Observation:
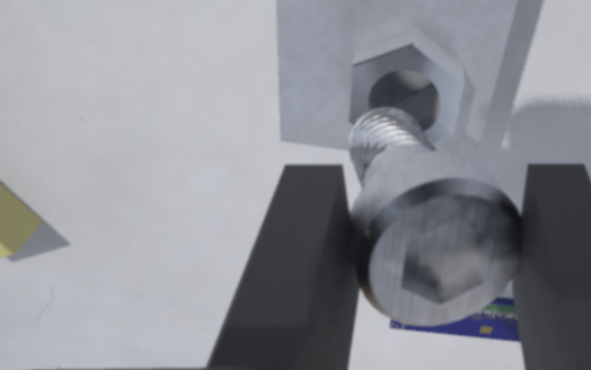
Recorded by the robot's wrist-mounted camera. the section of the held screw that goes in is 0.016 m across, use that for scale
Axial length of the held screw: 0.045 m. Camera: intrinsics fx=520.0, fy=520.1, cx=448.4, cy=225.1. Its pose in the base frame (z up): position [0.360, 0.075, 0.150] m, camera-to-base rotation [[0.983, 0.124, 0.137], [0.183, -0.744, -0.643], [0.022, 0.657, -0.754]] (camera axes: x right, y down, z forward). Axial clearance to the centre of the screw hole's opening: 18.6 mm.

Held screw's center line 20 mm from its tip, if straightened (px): (377, 202)
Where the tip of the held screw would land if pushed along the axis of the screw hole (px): (390, 100)
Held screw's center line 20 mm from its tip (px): (406, 184)
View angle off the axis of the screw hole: 28°
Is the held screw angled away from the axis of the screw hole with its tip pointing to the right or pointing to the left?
Left
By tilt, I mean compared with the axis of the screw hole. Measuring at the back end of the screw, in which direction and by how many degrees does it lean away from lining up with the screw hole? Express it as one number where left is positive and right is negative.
-14°
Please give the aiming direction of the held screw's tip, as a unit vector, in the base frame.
[-0.23, -0.21, -0.95]
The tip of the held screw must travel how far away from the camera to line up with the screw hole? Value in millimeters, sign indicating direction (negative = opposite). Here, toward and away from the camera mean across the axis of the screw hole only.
+0.6
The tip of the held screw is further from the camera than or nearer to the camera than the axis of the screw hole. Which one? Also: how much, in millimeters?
0.6 mm nearer
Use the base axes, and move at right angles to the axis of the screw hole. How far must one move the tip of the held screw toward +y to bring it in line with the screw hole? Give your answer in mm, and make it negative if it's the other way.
-0.5
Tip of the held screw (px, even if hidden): (385, 142)
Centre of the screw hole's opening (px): (404, 104)
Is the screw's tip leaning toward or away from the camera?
It's leaning away from the camera.
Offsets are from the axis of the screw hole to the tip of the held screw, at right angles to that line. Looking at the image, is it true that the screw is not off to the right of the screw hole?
Yes
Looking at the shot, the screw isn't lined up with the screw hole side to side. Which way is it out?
Left
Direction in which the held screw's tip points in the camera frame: [-0.29, -0.50, 0.82]
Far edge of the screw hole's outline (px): (401, 135)
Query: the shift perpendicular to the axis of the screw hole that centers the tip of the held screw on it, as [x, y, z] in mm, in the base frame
[3.4, -0.5, 0.0]
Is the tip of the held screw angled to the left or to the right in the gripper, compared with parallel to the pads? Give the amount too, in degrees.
15° left
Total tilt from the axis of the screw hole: 18°
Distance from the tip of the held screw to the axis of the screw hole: 3.5 mm
